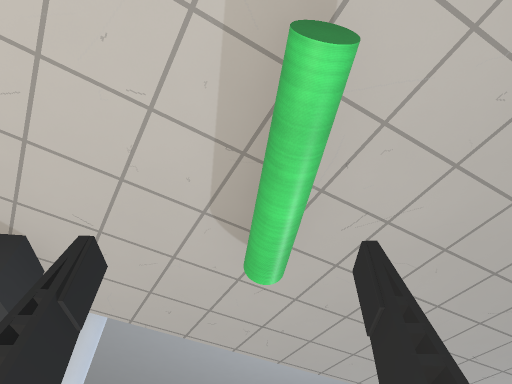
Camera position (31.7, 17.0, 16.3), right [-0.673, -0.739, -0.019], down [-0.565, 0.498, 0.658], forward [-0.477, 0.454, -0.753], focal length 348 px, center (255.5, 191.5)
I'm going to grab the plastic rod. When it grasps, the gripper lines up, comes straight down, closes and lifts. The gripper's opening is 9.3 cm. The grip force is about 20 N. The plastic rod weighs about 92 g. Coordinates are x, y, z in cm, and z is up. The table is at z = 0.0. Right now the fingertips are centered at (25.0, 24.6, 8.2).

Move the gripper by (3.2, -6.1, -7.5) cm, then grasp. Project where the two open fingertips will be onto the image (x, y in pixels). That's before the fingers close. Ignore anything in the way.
(178, 3) and (409, 5)

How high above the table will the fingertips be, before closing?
0.7 cm

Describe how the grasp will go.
It slips out as the fingers close.
